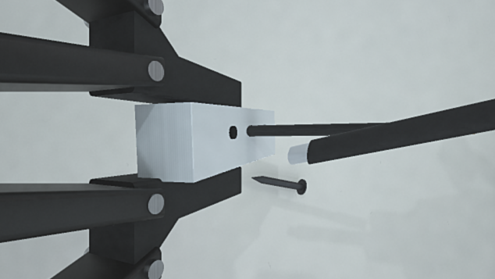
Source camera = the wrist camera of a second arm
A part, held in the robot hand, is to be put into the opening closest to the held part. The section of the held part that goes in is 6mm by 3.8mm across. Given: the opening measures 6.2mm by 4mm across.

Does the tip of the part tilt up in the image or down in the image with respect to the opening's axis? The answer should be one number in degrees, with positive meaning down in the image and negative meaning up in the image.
11
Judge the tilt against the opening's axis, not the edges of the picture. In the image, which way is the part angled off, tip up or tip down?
Tip down
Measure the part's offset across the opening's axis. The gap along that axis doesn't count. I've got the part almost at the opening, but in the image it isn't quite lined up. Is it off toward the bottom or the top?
bottom
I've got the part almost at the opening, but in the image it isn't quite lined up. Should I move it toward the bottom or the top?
top
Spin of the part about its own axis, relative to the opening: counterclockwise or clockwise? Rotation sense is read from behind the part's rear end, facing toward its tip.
counterclockwise
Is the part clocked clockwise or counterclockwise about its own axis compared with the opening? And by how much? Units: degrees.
36° counterclockwise
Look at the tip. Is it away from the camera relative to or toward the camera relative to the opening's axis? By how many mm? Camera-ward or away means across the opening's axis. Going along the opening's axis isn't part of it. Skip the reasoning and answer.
2.5 mm toward
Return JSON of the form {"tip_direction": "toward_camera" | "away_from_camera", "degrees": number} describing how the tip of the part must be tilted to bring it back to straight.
{"tip_direction": "toward_camera", "degrees": 12}
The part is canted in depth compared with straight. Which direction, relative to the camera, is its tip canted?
Away from the camera
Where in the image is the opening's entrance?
x=233, y=132
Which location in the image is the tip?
x=291, y=155
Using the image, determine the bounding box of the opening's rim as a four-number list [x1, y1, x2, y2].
[228, 125, 237, 139]
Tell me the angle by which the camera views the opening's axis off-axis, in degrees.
66
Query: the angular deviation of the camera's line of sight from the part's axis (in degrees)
64
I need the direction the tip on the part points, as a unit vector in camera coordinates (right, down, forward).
[-0.86, 0.21, 0.46]
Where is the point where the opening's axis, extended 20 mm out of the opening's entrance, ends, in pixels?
x=297, y=131
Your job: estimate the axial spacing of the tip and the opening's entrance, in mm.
18.8
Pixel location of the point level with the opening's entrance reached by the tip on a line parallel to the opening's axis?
x=229, y=155
